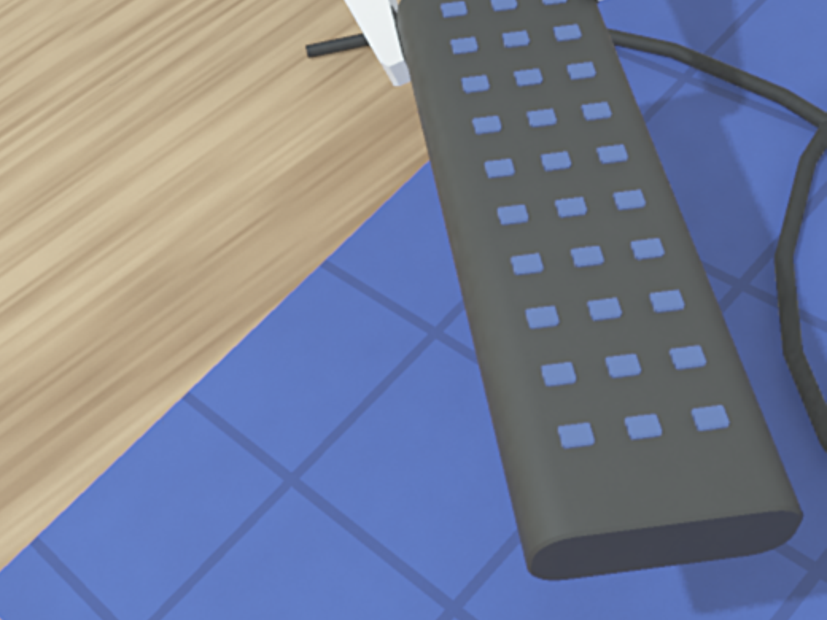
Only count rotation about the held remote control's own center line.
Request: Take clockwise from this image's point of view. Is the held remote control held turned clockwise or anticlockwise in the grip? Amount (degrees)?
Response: 21 degrees clockwise
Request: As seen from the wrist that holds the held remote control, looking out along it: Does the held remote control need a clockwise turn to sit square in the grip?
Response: Yes
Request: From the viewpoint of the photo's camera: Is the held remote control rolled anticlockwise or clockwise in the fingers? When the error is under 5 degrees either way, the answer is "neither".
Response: Clockwise
